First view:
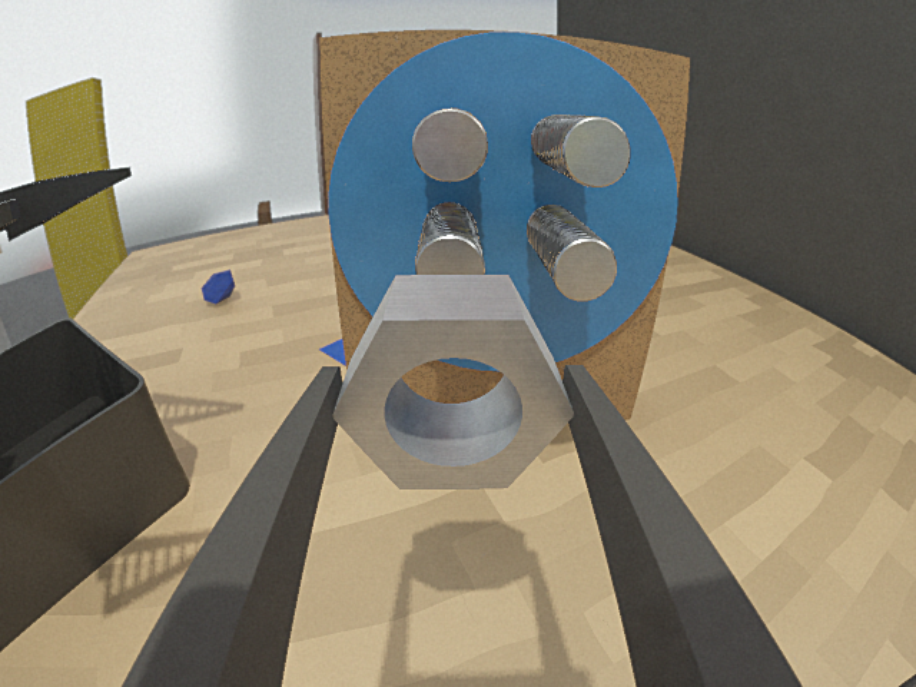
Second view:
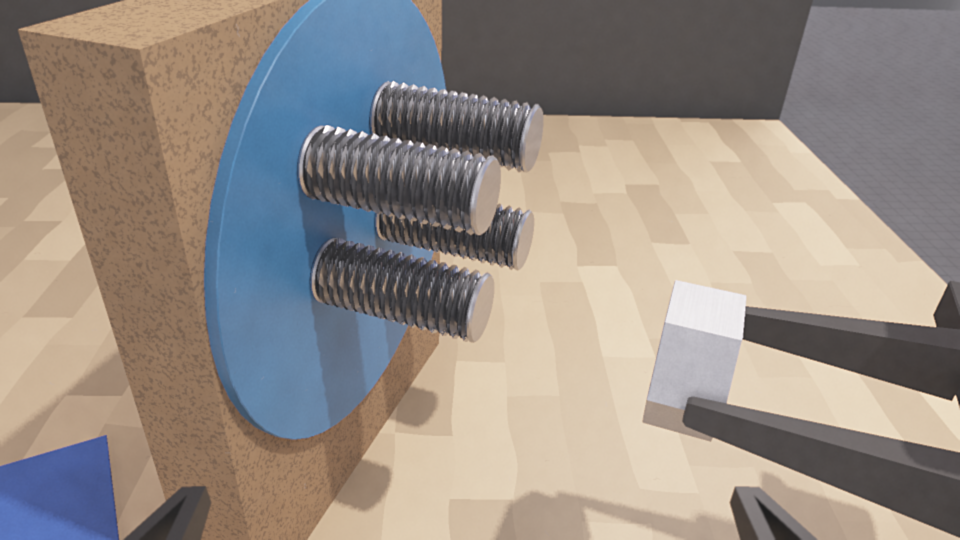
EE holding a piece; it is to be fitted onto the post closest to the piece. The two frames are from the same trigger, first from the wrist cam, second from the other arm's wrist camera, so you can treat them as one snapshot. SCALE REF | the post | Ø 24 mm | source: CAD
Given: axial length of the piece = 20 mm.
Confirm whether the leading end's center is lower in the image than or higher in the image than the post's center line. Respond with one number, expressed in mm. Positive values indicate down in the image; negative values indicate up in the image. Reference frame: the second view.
0
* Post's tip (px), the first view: [449, 269]
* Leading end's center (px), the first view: [452, 358]
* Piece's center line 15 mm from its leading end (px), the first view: [453, 399]
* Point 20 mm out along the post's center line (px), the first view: [450, 293]
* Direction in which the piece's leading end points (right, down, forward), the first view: [-0.02, -0.49, 0.87]
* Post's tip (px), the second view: [483, 308]
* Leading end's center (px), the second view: [658, 352]
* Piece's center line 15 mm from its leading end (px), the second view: [709, 364]
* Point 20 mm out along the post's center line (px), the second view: [542, 323]
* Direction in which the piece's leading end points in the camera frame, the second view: [-0.93, -0.22, 0.28]
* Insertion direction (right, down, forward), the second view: [-0.93, -0.22, 0.28]
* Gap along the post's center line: 56 mm
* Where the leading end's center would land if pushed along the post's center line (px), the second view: [483, 308]
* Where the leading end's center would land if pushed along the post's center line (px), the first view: [450, 269]
